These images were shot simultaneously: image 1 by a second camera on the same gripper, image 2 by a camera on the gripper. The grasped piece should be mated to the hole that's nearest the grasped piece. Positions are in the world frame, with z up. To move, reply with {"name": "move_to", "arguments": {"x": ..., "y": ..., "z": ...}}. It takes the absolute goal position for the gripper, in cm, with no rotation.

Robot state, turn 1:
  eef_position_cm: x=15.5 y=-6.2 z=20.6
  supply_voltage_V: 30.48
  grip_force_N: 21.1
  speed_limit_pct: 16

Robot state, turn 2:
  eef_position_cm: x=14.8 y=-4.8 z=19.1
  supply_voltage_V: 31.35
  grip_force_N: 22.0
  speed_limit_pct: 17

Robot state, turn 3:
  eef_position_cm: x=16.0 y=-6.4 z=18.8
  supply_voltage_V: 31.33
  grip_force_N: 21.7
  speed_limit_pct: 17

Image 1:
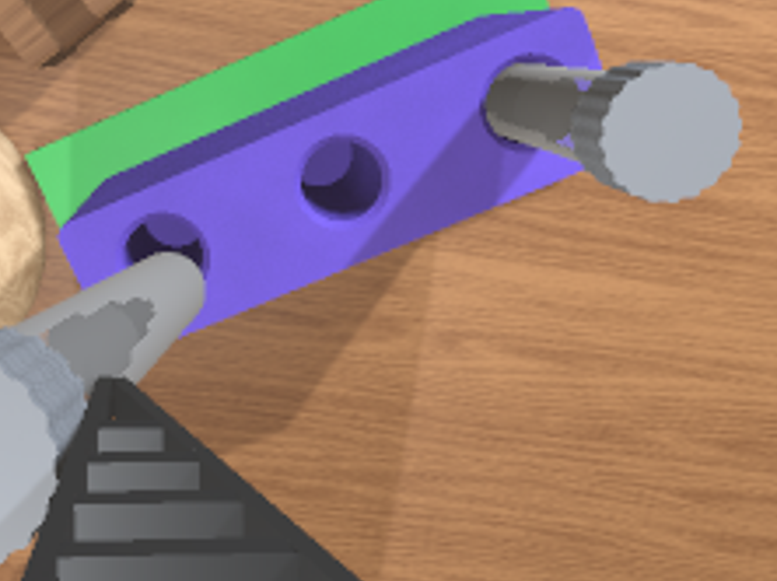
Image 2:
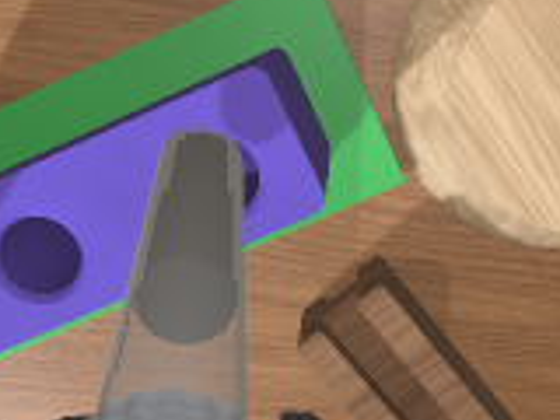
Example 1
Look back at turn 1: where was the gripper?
x=15.5 y=-6.2 z=20.6
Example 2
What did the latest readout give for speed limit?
17%
